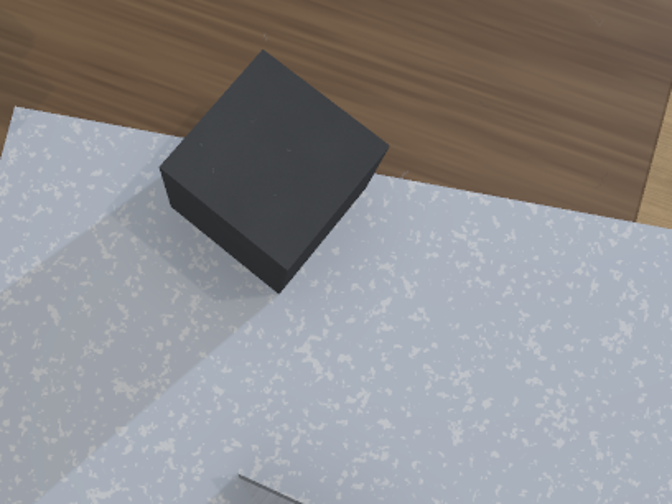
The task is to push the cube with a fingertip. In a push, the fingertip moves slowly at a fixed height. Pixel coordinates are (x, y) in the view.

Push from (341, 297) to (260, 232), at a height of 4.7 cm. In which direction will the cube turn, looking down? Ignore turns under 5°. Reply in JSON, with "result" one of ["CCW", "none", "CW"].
{"result": "CW"}
